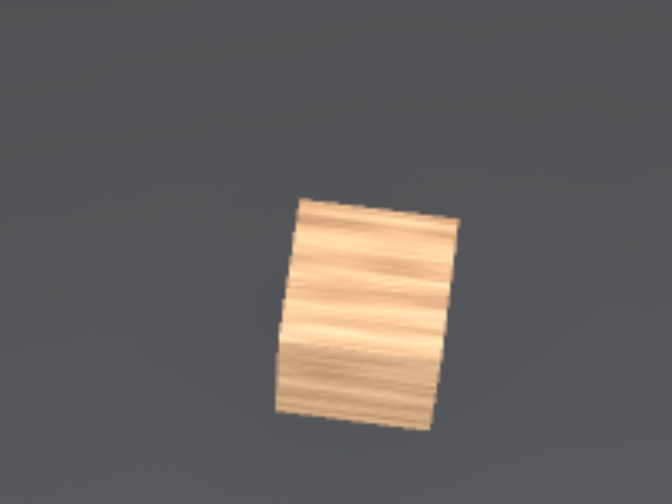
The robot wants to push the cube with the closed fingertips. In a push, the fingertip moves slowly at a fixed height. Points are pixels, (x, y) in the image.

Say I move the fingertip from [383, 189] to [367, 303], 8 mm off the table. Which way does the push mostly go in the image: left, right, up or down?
down

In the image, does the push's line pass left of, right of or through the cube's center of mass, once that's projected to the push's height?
Through it

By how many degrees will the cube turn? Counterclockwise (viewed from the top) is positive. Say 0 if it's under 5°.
0
